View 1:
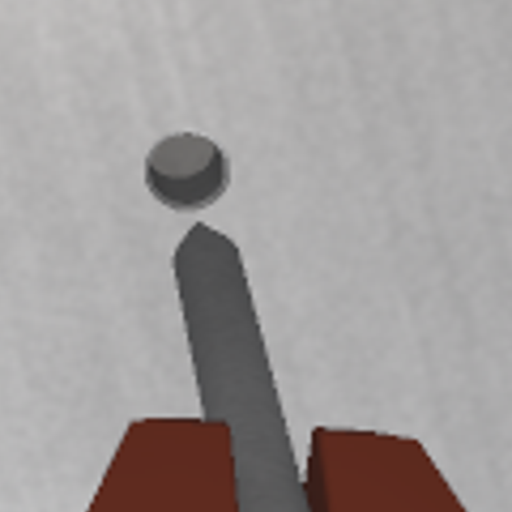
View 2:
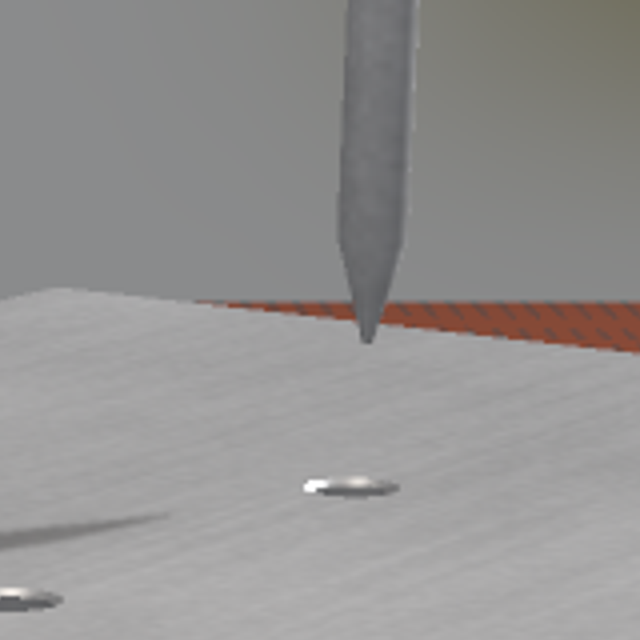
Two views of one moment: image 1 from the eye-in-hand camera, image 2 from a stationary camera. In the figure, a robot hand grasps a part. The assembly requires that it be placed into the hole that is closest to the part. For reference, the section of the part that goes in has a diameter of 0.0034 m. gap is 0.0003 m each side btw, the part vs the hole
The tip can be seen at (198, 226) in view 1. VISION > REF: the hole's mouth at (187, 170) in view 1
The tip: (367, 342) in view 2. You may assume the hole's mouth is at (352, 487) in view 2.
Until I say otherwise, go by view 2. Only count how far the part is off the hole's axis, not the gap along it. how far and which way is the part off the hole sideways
1 mm right

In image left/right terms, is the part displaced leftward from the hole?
No
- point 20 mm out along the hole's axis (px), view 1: (229, 298)
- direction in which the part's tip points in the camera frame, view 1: [0.11, -0.24, 0.96]
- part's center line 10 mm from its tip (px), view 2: (377, 131)
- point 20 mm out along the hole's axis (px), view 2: (355, 65)
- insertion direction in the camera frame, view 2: [-0.03, 0.95, 0.33]
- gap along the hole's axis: 7 mm
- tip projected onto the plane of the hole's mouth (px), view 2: (366, 485)
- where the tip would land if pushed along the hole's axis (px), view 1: (185, 185)
